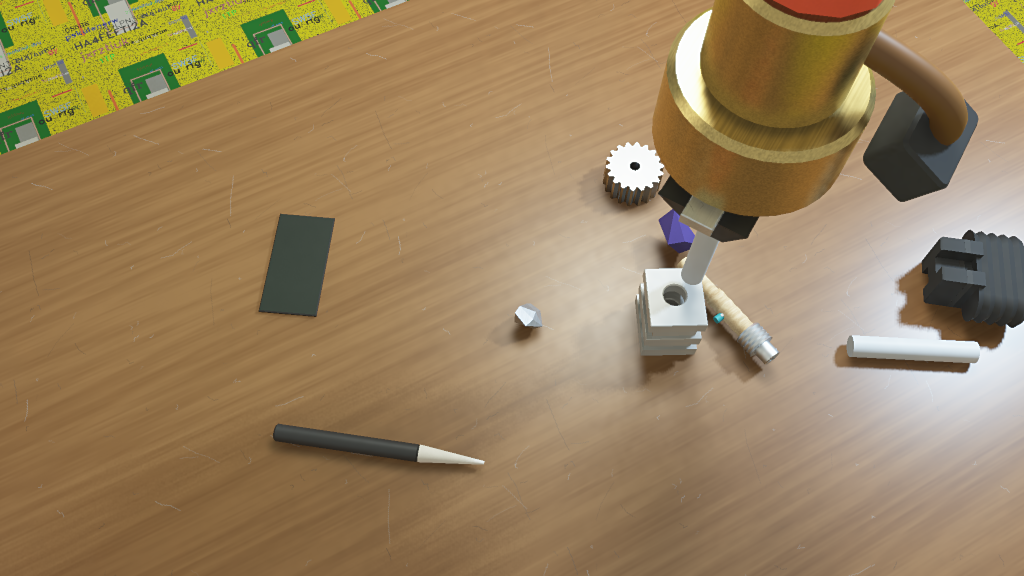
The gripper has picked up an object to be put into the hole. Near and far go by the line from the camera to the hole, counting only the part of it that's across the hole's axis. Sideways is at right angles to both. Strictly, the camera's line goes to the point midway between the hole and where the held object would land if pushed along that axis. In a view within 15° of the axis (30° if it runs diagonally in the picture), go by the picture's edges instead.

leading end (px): (692, 275)
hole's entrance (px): (674, 295)
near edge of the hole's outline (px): (671, 304)
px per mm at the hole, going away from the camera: 1.6
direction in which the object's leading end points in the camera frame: [-0.03, 0.45, 0.89]
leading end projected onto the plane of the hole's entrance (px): (689, 283)
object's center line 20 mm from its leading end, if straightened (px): (699, 256)

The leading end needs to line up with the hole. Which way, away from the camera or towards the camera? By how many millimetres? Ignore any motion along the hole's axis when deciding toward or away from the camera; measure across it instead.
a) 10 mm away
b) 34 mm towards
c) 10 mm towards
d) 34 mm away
c

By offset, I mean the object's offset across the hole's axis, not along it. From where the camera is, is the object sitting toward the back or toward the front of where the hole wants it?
back

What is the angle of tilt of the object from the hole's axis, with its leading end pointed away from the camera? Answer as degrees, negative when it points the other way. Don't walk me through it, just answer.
1

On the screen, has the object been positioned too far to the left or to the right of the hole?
It has been positioned too far to the right.

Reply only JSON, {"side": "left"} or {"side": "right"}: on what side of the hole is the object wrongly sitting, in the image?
{"side": "right"}
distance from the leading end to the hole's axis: 11 mm
